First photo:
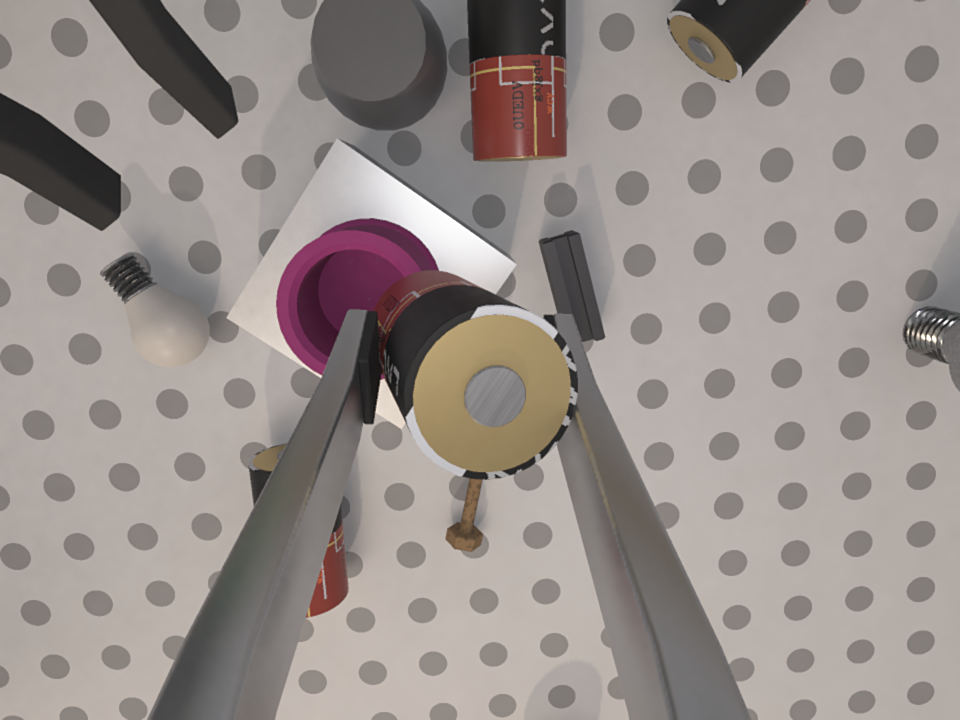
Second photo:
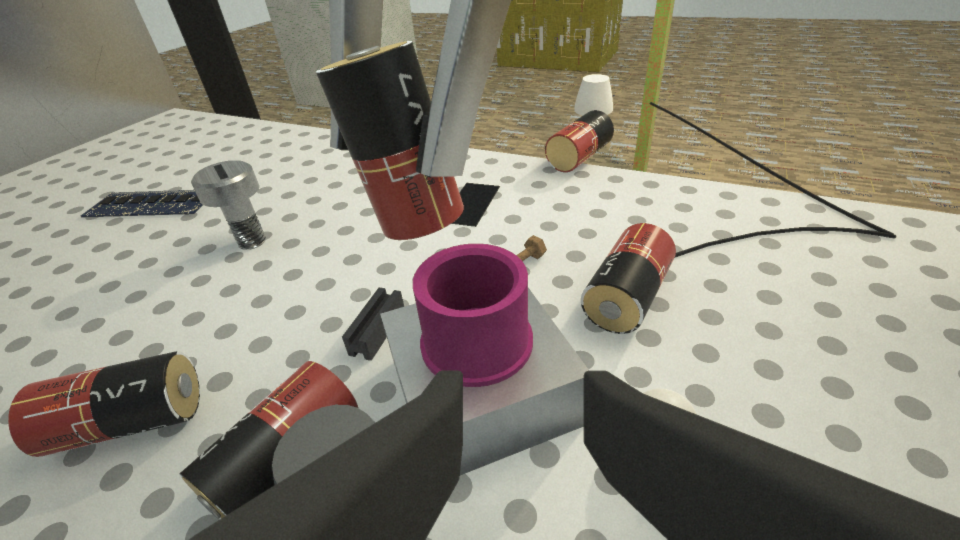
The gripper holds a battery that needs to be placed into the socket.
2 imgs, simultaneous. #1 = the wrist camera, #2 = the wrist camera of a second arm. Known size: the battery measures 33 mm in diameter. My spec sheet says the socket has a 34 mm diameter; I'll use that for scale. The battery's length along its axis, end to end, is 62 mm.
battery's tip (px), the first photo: [431, 332]
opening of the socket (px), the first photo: [354, 309]
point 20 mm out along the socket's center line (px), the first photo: [342, 322]
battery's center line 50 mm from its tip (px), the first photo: [478, 380]
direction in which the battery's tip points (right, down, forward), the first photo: [-0.25, -0.23, 0.94]
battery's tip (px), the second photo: [423, 219]
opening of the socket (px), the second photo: [469, 276]
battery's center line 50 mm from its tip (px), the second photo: [376, 89]
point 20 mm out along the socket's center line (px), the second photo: [465, 233]
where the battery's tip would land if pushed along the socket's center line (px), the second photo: [429, 255]
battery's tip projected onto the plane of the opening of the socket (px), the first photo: [434, 320]

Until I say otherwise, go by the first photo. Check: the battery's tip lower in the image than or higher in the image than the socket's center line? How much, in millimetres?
lower, 3.3 mm

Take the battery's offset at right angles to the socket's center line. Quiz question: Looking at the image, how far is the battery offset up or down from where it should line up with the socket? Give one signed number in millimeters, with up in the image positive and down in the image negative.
-3.3 mm

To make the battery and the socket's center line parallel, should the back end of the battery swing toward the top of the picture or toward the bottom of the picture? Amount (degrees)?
0 degrees

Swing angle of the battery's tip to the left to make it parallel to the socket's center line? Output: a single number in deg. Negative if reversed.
-13

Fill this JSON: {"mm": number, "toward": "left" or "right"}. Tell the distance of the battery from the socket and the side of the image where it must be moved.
{"mm": 22.9, "toward": "left"}

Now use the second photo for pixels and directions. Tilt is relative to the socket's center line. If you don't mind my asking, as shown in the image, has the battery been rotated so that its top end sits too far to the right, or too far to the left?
Its top end sits 10° too far to the left.

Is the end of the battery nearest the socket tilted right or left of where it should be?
right
